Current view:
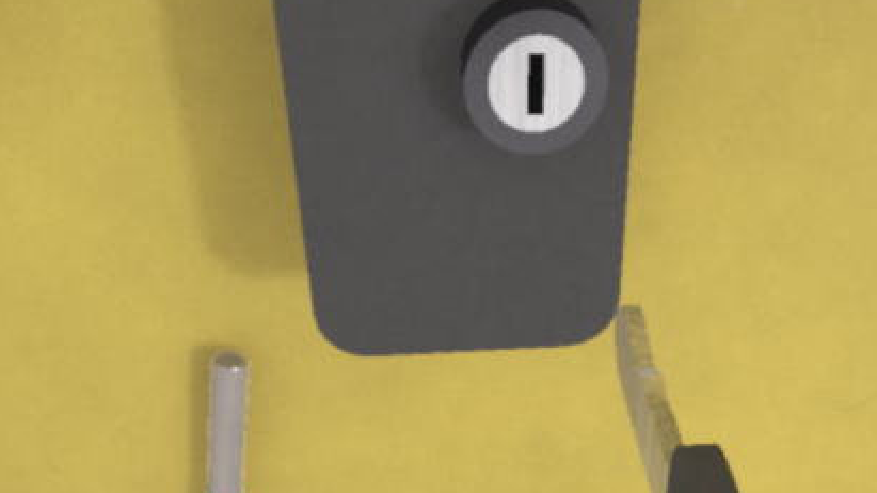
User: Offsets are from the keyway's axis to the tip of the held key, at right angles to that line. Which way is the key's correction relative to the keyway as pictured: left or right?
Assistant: Left

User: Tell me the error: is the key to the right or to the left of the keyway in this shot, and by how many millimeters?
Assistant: To the right, 2.2 millimeters

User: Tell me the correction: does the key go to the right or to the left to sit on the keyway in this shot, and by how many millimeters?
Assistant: To the left, 2.2 millimeters
